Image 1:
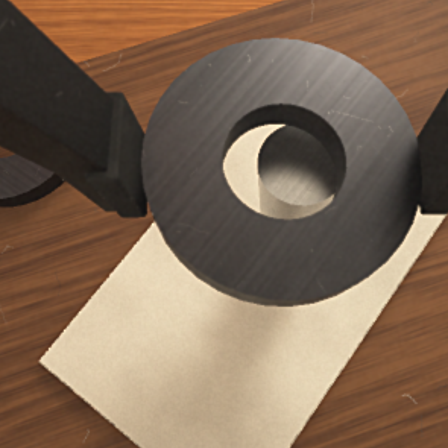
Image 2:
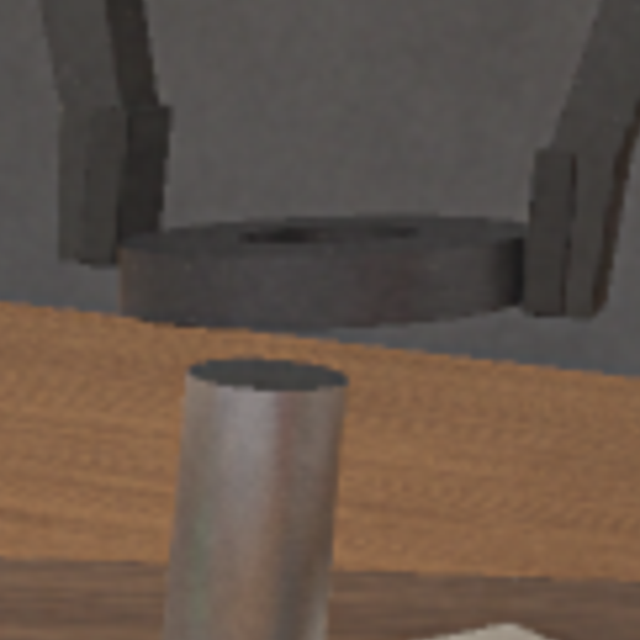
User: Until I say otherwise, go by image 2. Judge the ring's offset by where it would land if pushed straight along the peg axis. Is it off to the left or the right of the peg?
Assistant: right
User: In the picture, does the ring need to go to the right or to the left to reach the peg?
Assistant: It needs to go to the left.
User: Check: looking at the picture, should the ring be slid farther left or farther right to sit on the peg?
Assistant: Farther left
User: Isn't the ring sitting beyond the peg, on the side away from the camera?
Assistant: Yes
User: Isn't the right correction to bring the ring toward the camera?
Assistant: Yes
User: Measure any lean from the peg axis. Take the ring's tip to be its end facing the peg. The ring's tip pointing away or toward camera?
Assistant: toward
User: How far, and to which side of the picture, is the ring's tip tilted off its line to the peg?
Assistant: 6° to the right
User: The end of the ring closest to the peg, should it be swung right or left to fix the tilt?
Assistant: It should be swung left.
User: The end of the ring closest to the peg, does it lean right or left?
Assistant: It leans right.
